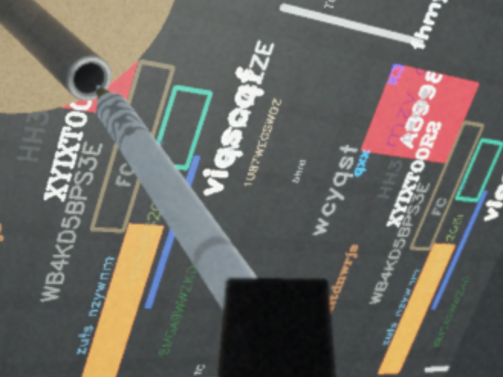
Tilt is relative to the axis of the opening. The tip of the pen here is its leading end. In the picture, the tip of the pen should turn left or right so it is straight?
left
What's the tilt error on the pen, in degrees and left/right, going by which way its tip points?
8° right
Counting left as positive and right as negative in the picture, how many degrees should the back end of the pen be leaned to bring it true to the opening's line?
-8°
